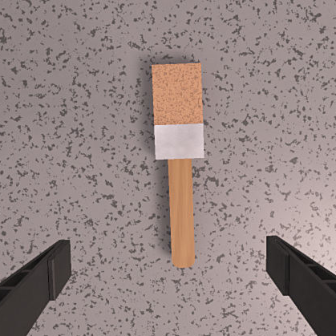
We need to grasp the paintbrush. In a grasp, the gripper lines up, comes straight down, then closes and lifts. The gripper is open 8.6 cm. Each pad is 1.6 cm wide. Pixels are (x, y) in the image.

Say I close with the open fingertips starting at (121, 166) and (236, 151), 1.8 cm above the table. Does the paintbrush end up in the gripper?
No
